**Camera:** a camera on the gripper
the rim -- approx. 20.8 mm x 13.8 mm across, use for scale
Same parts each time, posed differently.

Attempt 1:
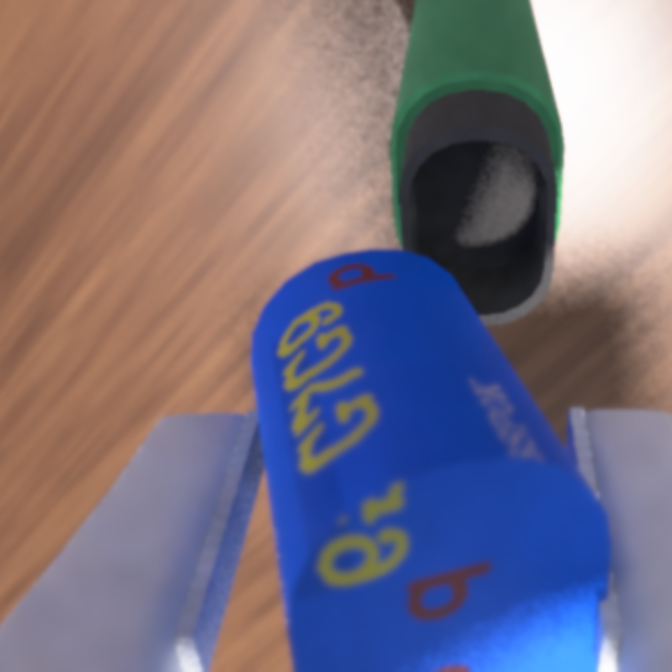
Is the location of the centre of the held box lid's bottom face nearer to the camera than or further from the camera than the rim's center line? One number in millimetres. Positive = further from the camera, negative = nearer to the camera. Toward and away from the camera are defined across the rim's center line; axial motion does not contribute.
+8.5
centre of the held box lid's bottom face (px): (368, 384)
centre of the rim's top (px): (478, 233)
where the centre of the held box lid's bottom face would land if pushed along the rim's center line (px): (380, 304)
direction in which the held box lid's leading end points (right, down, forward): [-0.31, -0.38, 0.87]

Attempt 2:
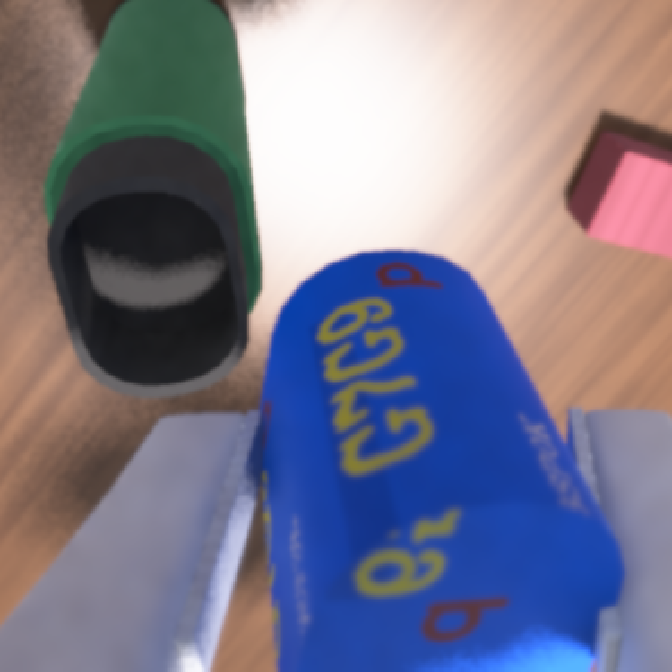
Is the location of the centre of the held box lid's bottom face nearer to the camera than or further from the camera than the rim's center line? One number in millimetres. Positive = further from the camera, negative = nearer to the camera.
+6.4
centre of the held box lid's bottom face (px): (375, 378)
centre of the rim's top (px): (154, 294)
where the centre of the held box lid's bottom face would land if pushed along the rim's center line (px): (362, 333)
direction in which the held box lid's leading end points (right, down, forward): [-0.28, -0.46, 0.84]

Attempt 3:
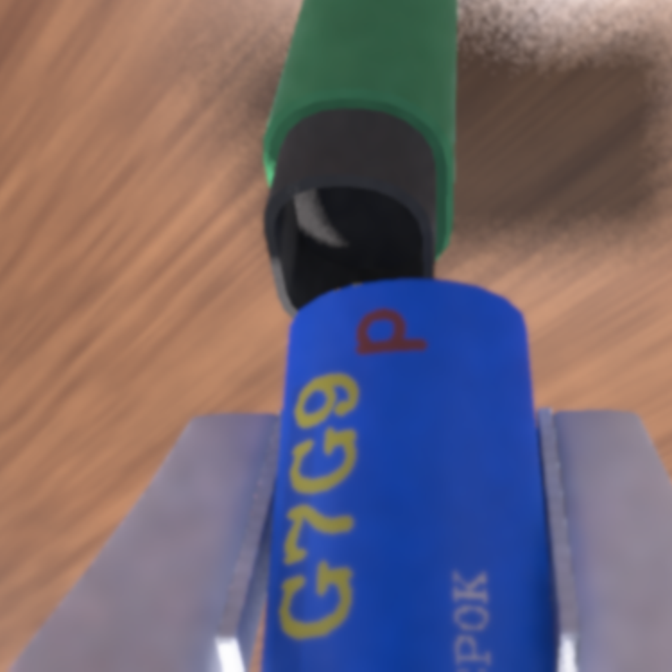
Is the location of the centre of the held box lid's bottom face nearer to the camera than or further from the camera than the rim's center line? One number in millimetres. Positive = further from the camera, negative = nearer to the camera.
+1.2
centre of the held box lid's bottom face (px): (414, 354)
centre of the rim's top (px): (352, 266)
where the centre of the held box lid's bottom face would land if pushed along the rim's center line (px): (418, 281)
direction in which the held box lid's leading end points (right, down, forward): [-0.05, -0.83, 0.56]

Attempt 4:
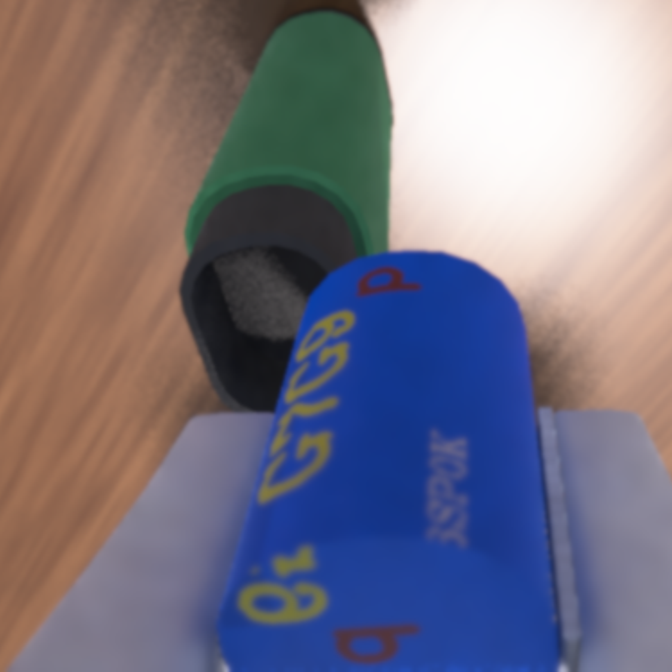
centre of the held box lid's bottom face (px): (420, 375)
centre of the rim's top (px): (276, 336)
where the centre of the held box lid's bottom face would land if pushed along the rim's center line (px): (419, 340)
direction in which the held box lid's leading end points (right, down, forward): [-0.01, -0.51, 0.86]

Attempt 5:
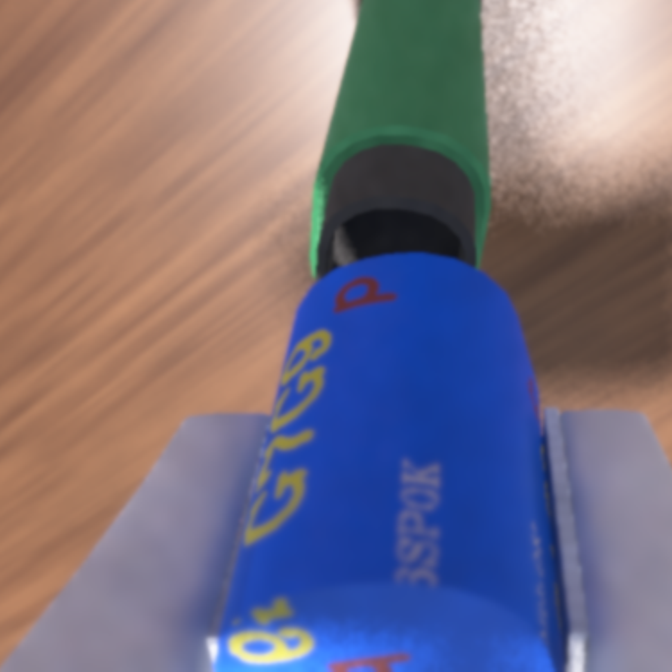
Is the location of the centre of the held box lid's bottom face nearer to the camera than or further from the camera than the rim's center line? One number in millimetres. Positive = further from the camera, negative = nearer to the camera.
+1.0
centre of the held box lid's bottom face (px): (420, 369)
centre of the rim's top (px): (392, 292)
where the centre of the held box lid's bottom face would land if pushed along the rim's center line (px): (424, 303)
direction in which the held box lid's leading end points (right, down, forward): [-0.02, -0.58, 0.81]

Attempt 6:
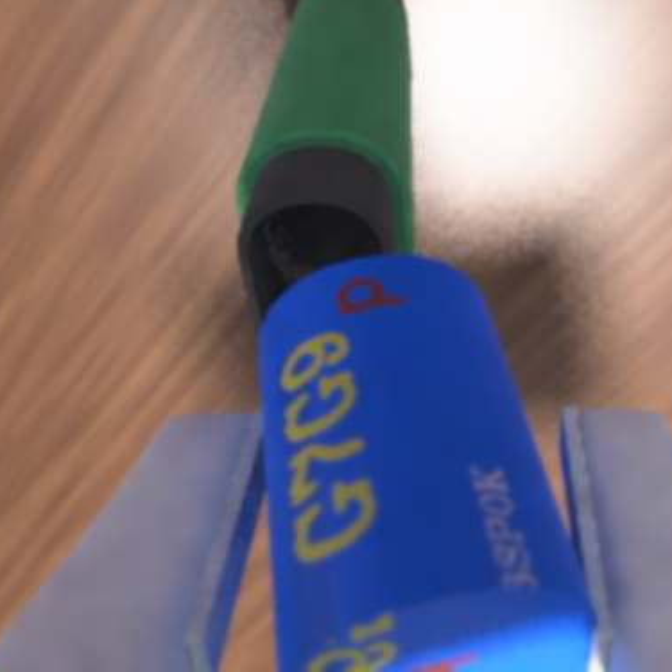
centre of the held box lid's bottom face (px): (378, 368)
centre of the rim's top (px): (320, 287)
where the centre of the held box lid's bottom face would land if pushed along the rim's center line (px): (381, 285)
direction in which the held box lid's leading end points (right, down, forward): [-0.24, -0.61, 0.75]
